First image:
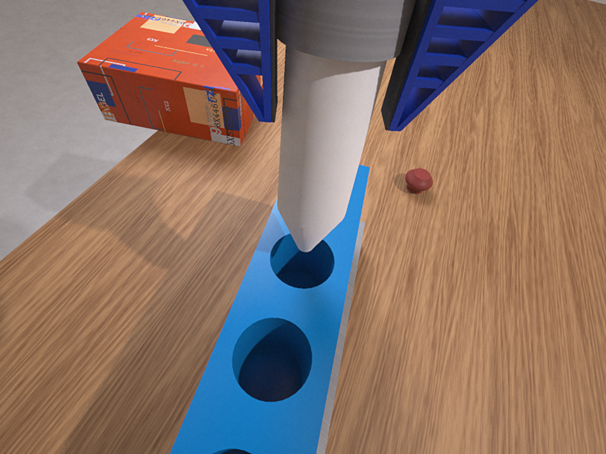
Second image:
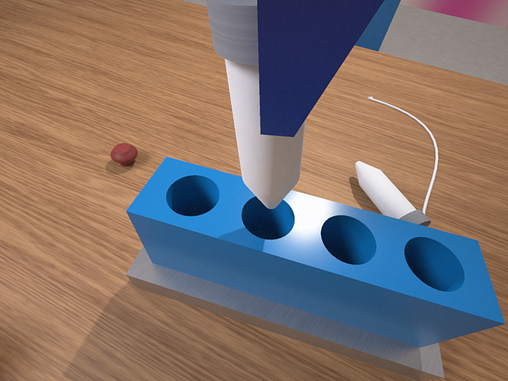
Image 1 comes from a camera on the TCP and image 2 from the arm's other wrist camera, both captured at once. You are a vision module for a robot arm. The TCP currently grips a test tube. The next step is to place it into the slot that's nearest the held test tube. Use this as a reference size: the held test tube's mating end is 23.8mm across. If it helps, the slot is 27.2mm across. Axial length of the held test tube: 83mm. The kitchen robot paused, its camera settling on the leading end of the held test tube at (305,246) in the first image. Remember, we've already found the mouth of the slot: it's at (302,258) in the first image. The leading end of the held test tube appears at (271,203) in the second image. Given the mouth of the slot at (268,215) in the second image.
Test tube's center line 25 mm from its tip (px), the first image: (313,197)
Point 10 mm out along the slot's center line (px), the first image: (305,245)
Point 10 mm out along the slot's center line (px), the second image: (271,203)
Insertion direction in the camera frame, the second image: [-0.09, 0.63, 0.77]
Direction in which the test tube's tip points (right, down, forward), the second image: [0.06, 0.64, 0.77]
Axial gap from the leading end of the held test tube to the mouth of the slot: 10 mm
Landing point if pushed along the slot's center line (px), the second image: (268,215)
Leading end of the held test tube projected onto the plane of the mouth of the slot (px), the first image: (302,258)
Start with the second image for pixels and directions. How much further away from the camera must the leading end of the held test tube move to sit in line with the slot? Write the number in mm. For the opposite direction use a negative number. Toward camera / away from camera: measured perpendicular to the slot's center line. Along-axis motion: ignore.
0
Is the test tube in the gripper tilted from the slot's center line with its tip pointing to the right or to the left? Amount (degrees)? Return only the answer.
9° right
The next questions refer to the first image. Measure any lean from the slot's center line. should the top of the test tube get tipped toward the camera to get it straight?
yes
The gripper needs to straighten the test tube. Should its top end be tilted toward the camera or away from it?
toward
